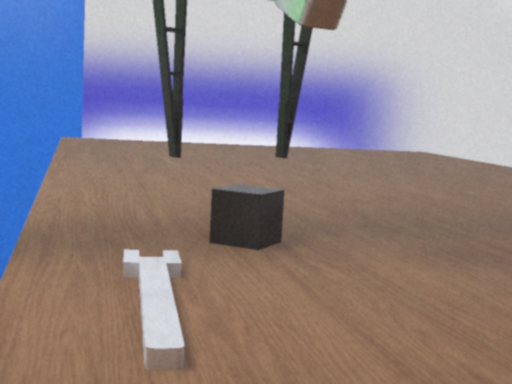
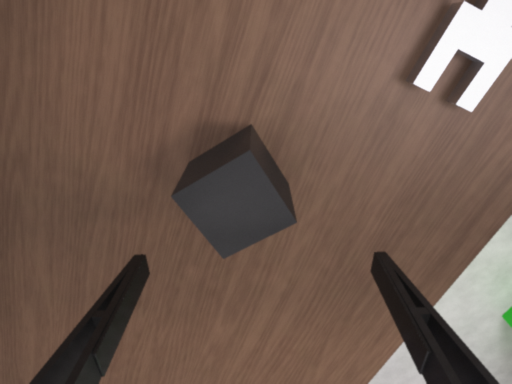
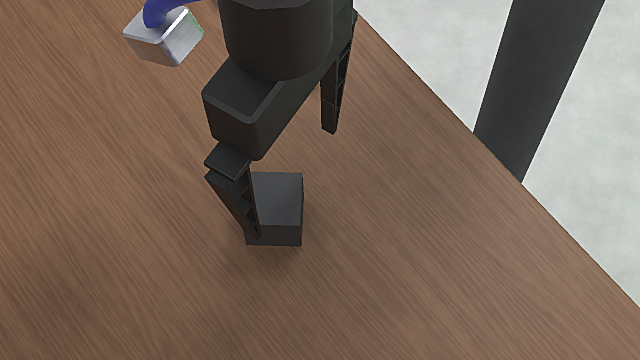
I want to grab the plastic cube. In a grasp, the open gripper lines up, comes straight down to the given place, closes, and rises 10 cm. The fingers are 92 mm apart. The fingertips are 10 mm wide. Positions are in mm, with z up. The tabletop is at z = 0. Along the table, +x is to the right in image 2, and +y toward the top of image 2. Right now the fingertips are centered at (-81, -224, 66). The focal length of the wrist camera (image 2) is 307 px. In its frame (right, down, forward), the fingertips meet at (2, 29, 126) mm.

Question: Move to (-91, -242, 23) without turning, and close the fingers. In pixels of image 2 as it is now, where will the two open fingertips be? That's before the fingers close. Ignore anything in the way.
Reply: (158, 237) and (321, 235)

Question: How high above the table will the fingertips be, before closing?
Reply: 23 mm

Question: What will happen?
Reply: It slips out as the fingers close.

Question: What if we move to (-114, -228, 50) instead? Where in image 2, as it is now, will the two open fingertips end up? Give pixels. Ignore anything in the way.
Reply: (87, 247) and (286, 244)

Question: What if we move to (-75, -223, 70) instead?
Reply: (158, 267) and (390, 265)
